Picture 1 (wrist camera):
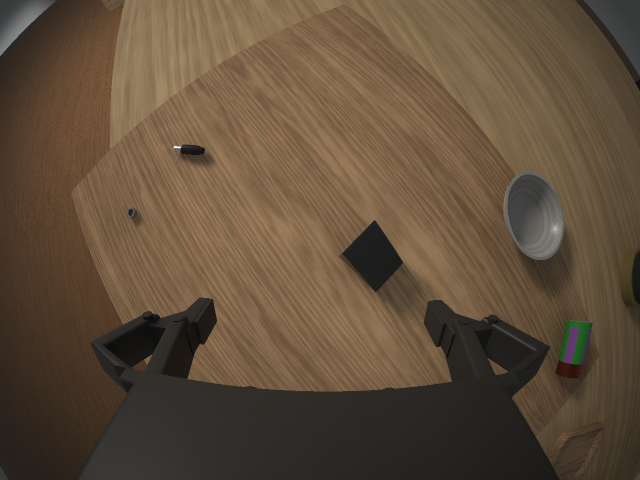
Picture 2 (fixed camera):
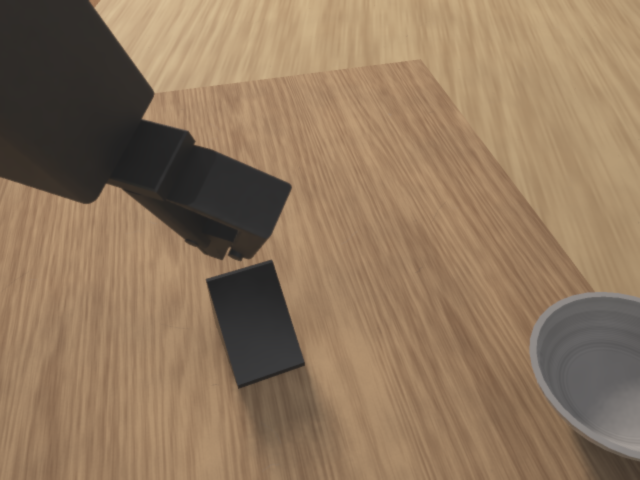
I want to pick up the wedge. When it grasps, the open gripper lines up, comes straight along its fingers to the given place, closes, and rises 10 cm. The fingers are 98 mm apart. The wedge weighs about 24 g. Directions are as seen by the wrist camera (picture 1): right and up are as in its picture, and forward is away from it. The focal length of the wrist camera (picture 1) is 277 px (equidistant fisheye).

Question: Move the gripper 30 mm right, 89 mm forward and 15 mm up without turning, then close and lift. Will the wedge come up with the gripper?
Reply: No.
